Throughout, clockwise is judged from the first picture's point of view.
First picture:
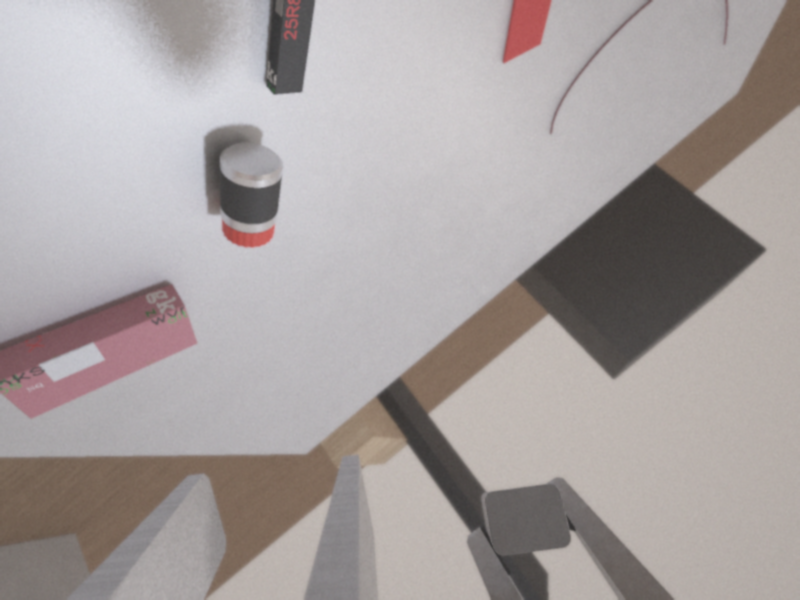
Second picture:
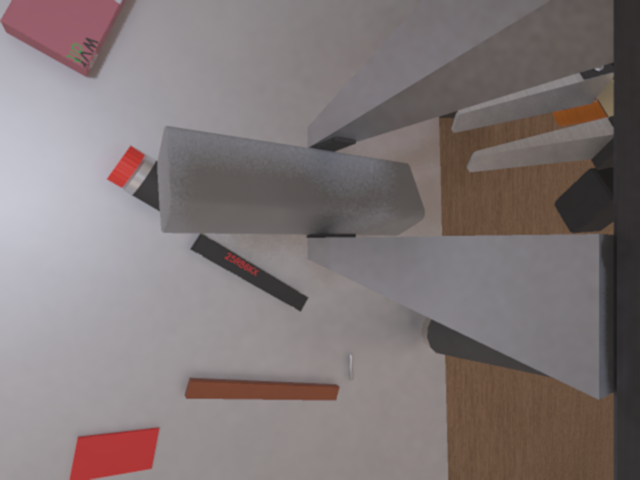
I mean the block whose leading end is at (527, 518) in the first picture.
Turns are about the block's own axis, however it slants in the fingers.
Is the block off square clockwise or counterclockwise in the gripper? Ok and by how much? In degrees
clockwise, 24°
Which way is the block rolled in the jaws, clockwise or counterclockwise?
clockwise
